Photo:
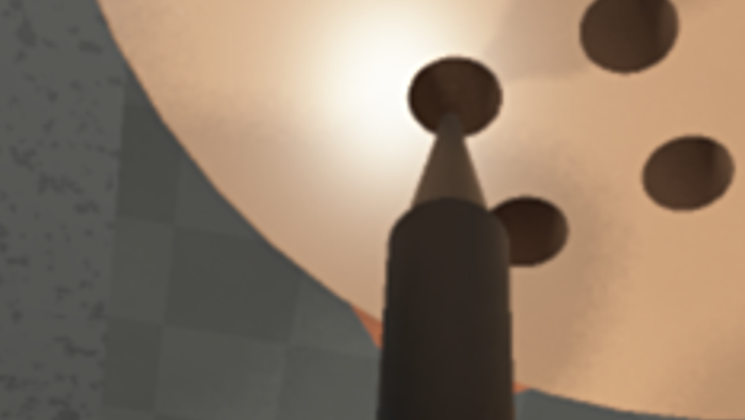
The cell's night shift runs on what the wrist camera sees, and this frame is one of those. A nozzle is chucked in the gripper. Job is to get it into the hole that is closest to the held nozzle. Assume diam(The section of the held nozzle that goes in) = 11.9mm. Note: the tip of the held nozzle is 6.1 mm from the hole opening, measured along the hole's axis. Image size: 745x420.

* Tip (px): [450, 120]
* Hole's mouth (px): [454, 98]
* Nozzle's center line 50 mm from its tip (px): [446, 375]
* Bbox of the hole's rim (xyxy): [406, 55, 503, 139]
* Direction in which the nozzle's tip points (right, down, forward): [0.01, -0.69, 0.72]
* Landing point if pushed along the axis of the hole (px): [449, 95]
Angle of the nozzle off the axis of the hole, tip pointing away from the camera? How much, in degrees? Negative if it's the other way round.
0.1
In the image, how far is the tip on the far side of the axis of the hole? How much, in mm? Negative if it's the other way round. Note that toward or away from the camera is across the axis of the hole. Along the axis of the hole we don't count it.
-0.4
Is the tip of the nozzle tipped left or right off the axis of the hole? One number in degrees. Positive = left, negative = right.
-0.7
